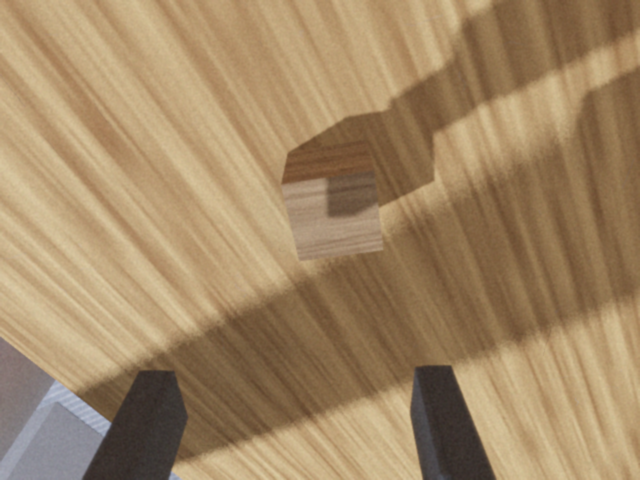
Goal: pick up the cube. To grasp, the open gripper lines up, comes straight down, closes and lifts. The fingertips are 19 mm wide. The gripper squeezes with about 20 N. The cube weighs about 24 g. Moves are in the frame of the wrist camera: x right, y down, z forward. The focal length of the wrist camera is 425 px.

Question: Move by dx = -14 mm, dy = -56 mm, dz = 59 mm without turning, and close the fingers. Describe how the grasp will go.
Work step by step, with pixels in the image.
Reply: Open fingertips: (194, 204) and (345, 200)
Their height above the table: 19 mm
Way in: a finger hits the cube at (347, 194).
Answer: A finger hits the cube on the way in.
